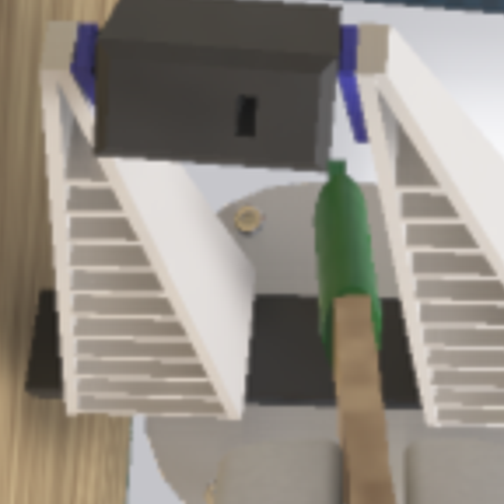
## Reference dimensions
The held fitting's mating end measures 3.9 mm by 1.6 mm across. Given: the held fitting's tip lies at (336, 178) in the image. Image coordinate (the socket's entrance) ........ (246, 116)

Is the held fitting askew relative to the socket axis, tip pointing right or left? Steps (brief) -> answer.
Tip at (336, 178)
30 mm back along its center line: (351, 334)
If it were straight, that would be at (326, 331)
The difference has a component of 25.7 px right
At about 13.54 px/mm, that's 25.7 / 13.54 = 1.9 mm
Its tail end leans asin(1.9 / 30) = 4° that way, so its tip points left
Answer: left

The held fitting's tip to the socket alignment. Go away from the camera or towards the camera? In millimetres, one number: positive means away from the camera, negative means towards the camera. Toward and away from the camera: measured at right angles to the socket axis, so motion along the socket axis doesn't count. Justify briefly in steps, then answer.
Tip at (336, 178), socket at (246, 116)
Gap along the axis ≈ 5.5 mm
Pushed straight in, it lands at (337, 156)
Its miss has a component of 27.3 px away from the camera
Scale that way ≈ 10.02 px/mm
Offset = 27.3 / 10.02 = 2.7 mm
Answer: -2.7

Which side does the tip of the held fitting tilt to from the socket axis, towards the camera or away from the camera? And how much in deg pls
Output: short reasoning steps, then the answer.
If it were straight, the held fitting would be seen about 22° from end-on
It's seen about 23° from end-on
Its tail end leans 23 - 22 = 1° away from the camera, so its tip points towards the camera
Answer: towards, 1°

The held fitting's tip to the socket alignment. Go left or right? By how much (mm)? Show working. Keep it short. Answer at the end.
Tip at (336, 178), socket at (246, 116)
Gap along the axis ≈ 5.5 mm
Pushed straight in, it lands at (337, 156)
Its miss has a component of 96.7 px right
Scale that way ≈ 10.66 px/mm
Offset = 96.7 / 10.66 = 9.1 mm
Answer: left, 9.1 mm
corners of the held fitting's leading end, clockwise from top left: (327, 158), (345, 158), (345, 198), (327, 198)
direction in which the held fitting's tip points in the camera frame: [-0.08, -0.26, 0.96]
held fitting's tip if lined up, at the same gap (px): (241, 137)
